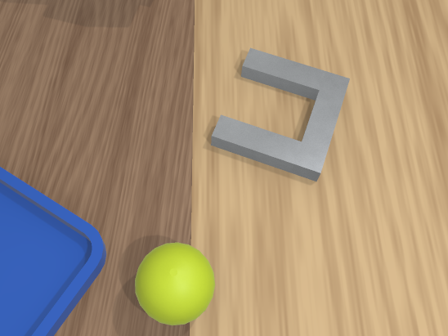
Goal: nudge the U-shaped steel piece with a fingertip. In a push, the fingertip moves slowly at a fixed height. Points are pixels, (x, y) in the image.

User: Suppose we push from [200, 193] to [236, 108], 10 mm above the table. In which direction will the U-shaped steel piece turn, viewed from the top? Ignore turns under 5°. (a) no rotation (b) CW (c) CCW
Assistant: b

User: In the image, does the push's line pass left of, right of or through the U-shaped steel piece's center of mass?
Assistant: Left of it
